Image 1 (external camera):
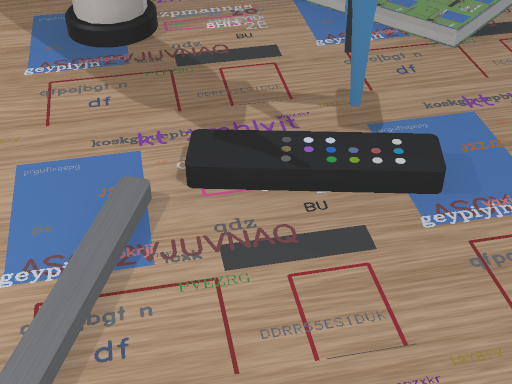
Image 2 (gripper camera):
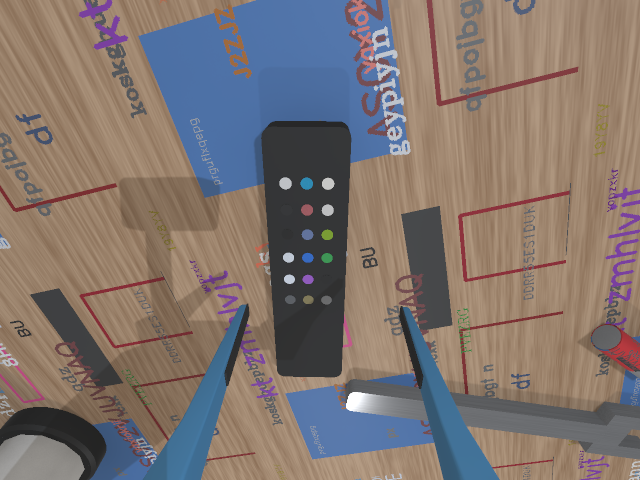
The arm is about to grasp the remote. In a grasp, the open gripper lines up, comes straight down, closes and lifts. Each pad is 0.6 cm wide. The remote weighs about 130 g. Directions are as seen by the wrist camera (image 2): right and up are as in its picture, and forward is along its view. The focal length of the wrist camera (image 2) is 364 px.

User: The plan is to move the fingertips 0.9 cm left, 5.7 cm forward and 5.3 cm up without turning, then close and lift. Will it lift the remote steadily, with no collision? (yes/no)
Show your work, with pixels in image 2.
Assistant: Open fingertips: (251, 204) and (363, 205)
Their height above the table: 1.0 cm
Way in: clear.
The fingers overlap it by 1.0 cm from their tips.
Width at the pads: 4.7 cm
Once gripped, the pads press on it head-on.
Weight: about 130 g
Center of mass: (308, 266), 4.3 cm horizontally from the middle of where it's gripped
The pads can hold that.
Answer: yes
